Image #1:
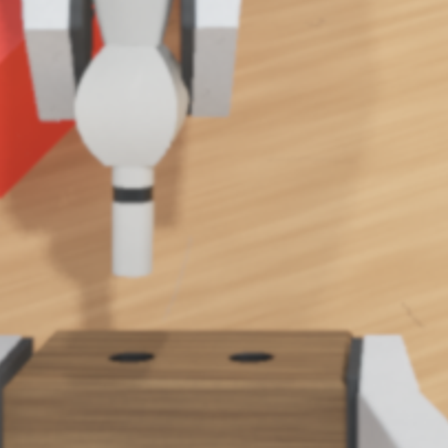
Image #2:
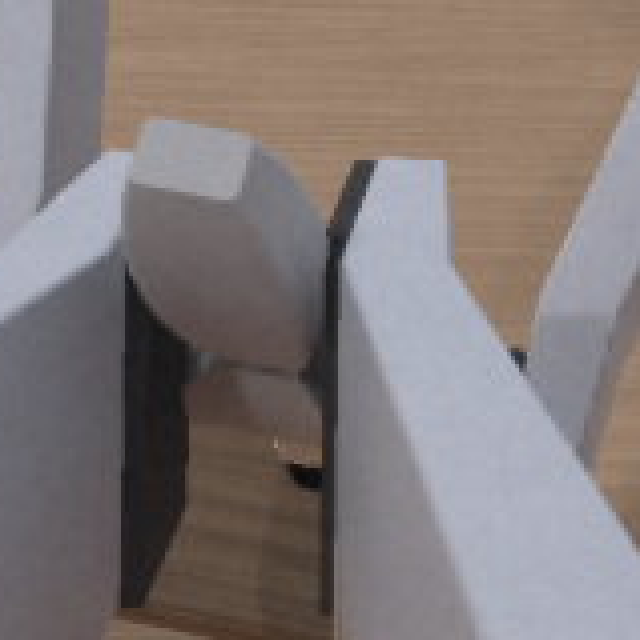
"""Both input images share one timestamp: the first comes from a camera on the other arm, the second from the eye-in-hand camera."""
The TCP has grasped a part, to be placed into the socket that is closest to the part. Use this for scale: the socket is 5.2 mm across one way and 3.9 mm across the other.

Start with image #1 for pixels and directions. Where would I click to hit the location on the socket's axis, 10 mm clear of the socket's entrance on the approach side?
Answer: [132, 272]
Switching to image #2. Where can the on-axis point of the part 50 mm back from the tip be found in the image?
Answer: [218, 225]
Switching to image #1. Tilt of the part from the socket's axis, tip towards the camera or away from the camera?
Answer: away
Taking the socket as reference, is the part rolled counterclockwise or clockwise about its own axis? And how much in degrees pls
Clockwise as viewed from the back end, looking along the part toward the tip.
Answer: 0°
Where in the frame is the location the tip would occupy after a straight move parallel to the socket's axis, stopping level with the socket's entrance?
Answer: [132, 357]
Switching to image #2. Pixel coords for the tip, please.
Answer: [307, 441]
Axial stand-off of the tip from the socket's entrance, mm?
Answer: 10 mm
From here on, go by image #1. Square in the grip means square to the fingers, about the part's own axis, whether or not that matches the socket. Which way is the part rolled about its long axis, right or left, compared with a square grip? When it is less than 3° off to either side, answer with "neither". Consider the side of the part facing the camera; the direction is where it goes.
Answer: left
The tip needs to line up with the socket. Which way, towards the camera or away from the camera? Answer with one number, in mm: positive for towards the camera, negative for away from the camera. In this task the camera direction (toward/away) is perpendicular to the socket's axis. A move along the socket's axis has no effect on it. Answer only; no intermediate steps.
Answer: 0
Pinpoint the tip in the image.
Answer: [132, 272]
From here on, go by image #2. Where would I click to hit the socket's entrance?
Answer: [321, 463]
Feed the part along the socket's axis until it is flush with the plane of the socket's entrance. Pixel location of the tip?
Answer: [321, 462]
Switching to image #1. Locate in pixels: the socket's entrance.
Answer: [131, 357]
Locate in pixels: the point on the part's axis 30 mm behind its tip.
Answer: [133, 20]
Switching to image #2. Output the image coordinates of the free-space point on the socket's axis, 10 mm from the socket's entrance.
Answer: [307, 441]
